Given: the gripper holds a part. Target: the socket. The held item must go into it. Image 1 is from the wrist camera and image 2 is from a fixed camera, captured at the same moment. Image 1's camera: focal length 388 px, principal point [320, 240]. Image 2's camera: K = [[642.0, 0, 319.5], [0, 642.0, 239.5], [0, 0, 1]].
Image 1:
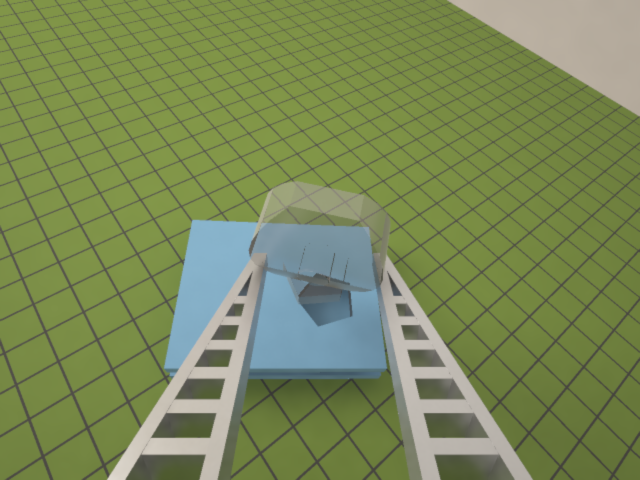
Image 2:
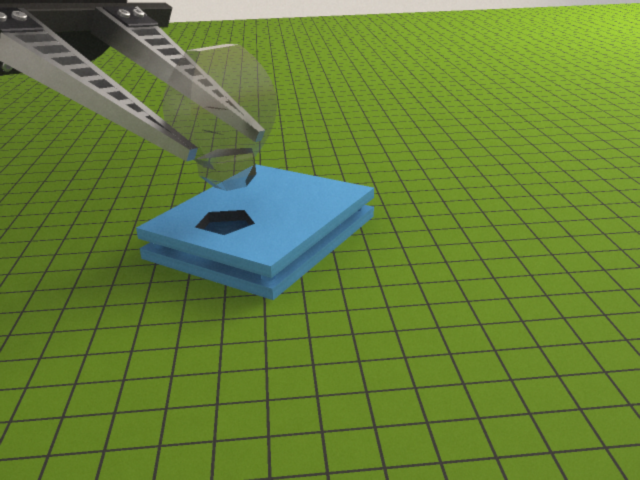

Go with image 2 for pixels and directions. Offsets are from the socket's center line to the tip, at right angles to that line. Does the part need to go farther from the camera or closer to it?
Closer to the camera, by 4.3 mm.

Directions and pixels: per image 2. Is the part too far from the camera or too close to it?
Too far from the camera, by 4.3 mm.

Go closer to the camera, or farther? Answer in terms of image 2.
Closer.

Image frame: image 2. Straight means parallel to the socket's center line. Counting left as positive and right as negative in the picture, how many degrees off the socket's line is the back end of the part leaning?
2°

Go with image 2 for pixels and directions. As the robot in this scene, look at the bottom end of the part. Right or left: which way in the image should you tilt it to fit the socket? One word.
left

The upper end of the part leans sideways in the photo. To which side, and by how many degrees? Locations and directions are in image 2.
Left, 2°

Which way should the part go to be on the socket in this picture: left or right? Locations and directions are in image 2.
left

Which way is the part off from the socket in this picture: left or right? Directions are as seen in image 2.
right

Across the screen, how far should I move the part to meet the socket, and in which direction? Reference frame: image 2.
3.6 mm to the left

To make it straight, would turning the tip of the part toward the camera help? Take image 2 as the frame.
No
